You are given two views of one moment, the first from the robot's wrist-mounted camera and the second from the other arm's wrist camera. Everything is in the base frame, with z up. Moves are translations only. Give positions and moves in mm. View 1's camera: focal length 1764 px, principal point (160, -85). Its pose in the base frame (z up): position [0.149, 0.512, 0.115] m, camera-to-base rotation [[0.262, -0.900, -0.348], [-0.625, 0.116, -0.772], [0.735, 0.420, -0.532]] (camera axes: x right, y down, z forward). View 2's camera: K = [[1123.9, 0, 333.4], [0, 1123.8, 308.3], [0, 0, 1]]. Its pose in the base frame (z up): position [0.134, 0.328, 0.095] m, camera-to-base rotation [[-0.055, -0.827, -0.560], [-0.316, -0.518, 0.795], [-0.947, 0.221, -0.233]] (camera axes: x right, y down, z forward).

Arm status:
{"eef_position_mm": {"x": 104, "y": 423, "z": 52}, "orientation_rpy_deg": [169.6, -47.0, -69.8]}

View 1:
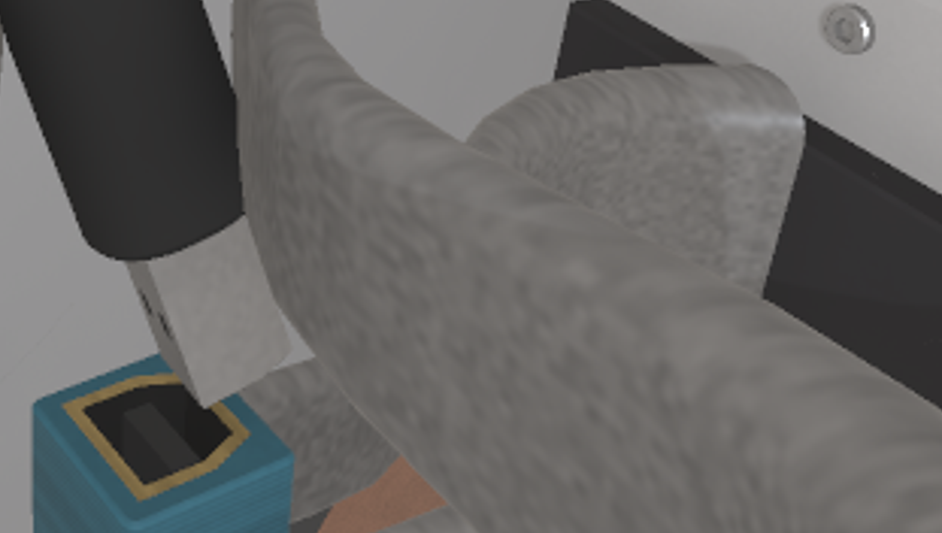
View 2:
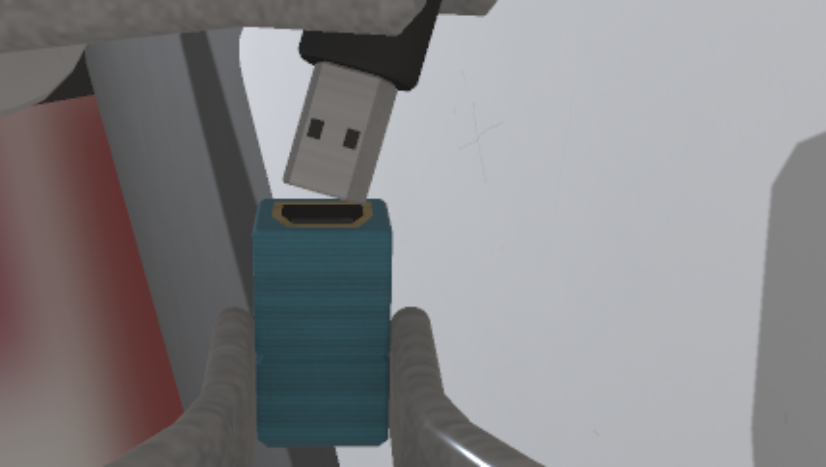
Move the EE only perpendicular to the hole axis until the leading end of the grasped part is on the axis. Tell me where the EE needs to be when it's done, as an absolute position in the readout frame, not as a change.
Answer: {"x": 103, "y": 428, "z": 50}
